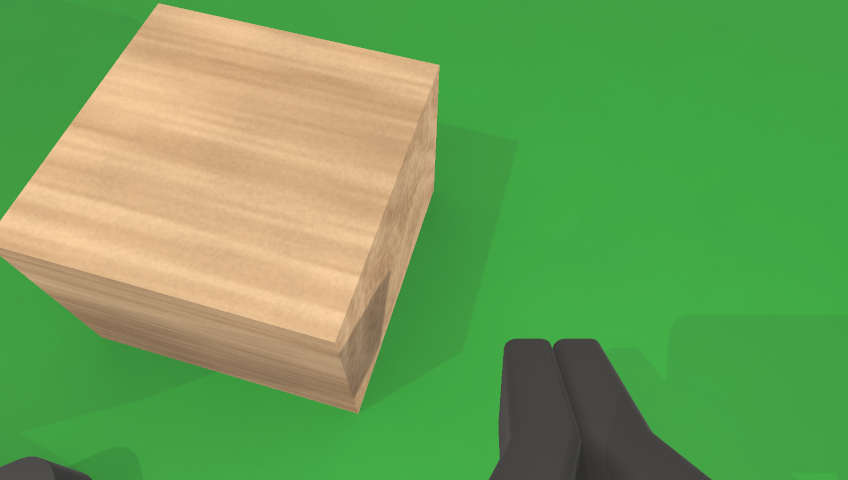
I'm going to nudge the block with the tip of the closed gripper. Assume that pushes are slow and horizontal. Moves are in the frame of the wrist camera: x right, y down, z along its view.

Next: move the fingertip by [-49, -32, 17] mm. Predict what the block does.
It slides along with almost no turn.

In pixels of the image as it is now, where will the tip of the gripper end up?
[294, 215]

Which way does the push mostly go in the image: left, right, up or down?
left
